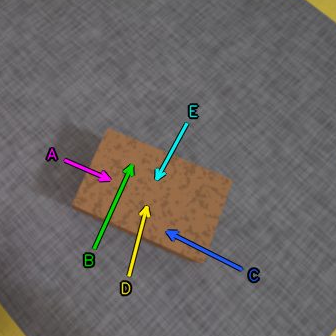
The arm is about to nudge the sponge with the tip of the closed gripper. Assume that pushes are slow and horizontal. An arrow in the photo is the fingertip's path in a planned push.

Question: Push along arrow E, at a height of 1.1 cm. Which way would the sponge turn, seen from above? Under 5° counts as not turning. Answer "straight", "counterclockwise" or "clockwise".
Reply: straight
